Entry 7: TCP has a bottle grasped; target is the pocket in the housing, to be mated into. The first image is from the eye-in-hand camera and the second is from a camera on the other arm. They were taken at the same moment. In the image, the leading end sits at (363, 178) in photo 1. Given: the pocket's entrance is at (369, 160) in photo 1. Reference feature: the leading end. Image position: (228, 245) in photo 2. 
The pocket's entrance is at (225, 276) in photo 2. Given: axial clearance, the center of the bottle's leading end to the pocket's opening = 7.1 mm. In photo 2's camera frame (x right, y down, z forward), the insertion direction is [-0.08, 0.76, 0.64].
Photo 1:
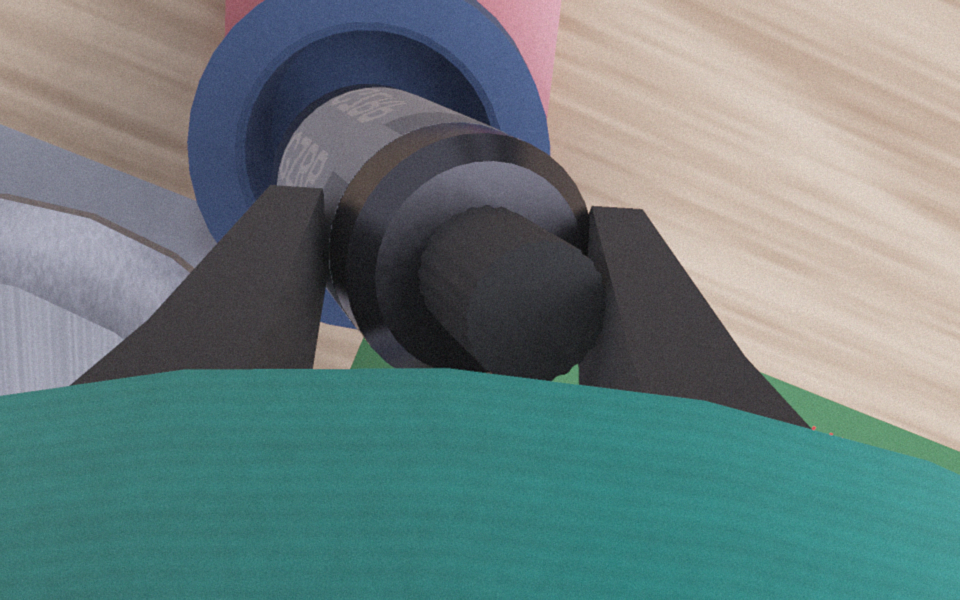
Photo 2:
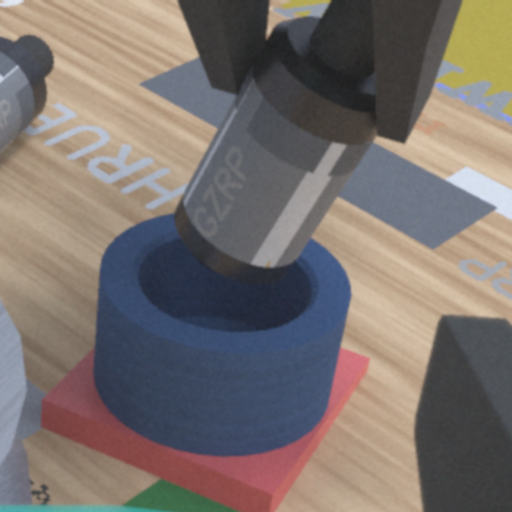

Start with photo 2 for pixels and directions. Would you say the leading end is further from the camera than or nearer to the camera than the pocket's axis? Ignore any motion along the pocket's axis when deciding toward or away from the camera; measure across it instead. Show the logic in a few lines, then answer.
Photo 2: leading end at (228, 245), pocket at (225, 276)
Photo 1: leading end at (363, 178), pocket at (369, 160)
Let g be the gap along the axis, d the offset away from photo 2's camera, and s the offset to the right in photo 2
s ≈ -0.3 mm
In photo 2 it looks 5.5 mm out along the axis: 0.84 g + 0.55 d = 5.5
In photo 1 it looks 2.2 mm out along the axis: 0.21 g - 0.72 d - 0.66 s = 2.2
Solving: g = 7.0 mm, d = -0.7 mm
Answer: Nearer

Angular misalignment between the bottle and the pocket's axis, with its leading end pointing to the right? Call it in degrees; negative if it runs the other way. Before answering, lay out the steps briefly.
Leading end at (228, 245)
30 mm back along its center line: (308, 111)
If it were straight, that would be at (250, 86)
The difference has a component of 60.7 px to the right
At about 6.25 px/mm, that's 60.7 / 6.25 = 9.7 mm
Its rear end leans asin(9.7 / 30) = 19° that way, so its leading end points to the left
Answer: -19

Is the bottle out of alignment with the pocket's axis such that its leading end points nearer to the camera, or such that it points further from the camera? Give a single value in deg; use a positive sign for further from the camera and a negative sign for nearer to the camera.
5

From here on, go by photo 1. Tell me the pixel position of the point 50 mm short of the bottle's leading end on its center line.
(522, 301)

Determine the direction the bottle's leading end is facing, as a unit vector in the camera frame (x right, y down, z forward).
[-0.34, -0.29, 0.89]

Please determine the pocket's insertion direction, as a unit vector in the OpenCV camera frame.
[-0.01, -0.32, 0.95]

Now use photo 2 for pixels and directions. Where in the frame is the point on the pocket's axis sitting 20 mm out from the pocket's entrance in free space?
(239, 178)

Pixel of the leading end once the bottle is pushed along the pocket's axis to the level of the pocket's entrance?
(224, 278)

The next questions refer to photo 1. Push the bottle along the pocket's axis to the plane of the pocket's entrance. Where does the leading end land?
(369, 166)
